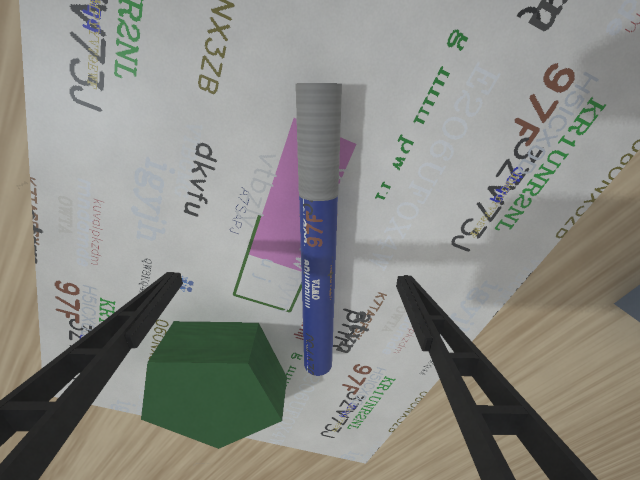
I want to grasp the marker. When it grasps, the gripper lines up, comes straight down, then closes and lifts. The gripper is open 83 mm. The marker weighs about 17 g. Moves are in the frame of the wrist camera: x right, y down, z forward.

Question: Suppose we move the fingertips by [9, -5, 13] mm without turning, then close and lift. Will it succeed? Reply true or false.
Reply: false
